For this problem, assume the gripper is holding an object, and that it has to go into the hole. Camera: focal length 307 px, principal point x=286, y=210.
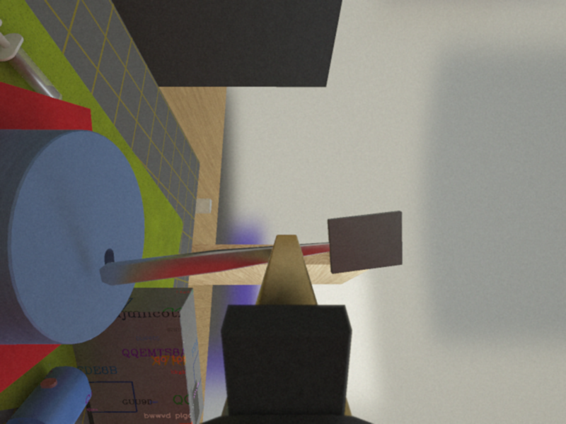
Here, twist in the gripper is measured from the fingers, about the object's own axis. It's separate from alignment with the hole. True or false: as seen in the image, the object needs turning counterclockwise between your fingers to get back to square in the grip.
True

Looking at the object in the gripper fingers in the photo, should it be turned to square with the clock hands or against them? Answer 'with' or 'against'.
against

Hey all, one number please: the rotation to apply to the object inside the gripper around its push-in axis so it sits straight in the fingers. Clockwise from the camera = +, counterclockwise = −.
-8°

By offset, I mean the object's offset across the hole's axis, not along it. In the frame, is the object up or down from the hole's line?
It's down from the line in the frame.

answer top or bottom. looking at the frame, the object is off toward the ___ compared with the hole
bottom

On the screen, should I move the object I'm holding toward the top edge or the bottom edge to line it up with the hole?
top

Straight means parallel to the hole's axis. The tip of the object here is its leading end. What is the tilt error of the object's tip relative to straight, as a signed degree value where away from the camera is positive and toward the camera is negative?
-3°

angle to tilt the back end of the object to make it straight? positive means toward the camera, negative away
+3°

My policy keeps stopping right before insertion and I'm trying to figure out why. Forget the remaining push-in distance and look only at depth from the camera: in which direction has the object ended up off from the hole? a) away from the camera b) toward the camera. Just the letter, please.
b

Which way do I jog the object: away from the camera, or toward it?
away

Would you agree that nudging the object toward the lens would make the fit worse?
Yes

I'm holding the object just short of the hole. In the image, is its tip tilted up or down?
Down

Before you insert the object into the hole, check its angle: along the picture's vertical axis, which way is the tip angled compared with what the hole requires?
Down
